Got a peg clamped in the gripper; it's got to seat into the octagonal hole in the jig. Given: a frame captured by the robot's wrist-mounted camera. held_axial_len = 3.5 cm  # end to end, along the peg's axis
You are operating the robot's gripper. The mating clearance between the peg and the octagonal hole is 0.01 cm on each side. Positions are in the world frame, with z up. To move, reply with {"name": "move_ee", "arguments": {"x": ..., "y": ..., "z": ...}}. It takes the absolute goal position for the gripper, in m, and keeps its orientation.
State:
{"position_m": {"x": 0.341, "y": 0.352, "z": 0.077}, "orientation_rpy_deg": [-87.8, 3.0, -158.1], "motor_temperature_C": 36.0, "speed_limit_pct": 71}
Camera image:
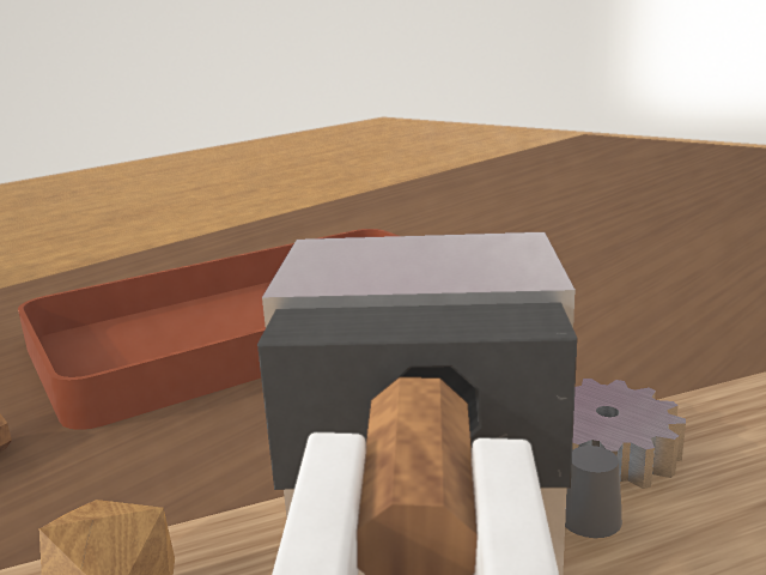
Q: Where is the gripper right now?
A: {"x": 0.341, "y": 0.352, "z": 0.077}
